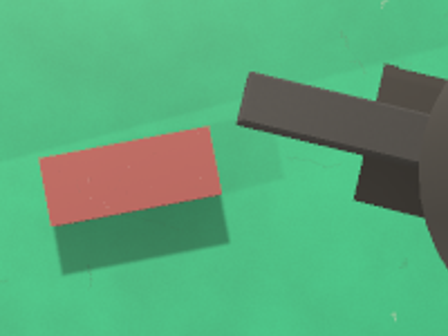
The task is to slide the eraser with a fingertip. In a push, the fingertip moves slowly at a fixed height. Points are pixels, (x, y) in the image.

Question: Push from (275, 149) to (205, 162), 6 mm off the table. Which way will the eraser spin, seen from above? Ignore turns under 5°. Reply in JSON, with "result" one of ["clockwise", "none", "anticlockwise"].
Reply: {"result": "none"}
